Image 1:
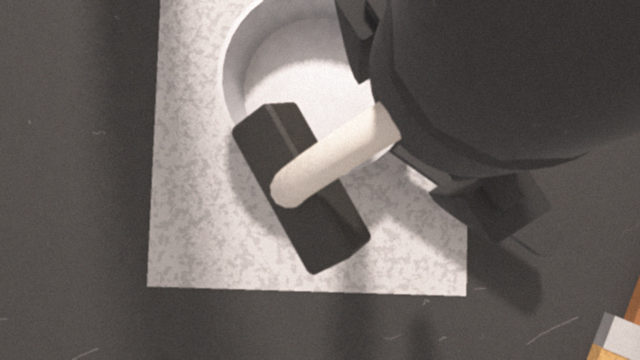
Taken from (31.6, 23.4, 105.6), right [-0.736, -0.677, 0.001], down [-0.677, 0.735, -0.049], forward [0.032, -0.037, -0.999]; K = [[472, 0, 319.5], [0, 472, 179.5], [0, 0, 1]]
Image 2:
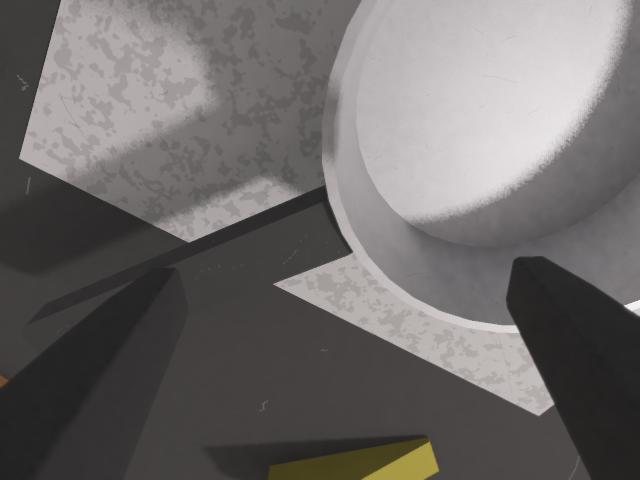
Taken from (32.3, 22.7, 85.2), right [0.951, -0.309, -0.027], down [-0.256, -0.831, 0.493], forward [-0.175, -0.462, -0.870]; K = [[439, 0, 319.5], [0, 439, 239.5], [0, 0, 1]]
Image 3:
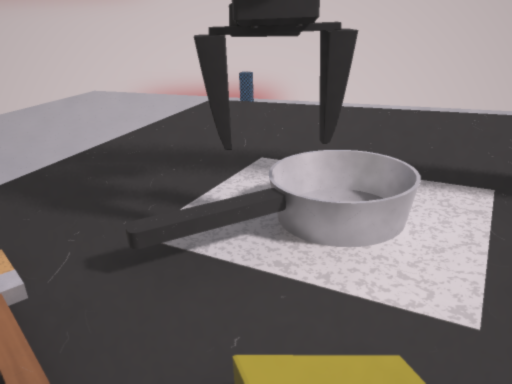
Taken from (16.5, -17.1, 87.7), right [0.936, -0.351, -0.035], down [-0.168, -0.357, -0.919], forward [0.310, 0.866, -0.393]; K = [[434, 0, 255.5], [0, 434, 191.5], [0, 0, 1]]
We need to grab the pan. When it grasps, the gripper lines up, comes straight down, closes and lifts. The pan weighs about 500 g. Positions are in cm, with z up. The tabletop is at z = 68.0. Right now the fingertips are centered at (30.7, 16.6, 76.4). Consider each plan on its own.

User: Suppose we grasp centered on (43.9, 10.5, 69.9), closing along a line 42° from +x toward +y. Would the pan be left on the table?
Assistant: Yes.

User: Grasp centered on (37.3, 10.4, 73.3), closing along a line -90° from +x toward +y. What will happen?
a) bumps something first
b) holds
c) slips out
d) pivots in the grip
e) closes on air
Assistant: e

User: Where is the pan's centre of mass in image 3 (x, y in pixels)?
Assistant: (332, 202)

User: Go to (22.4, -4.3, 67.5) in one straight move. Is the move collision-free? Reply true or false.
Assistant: false
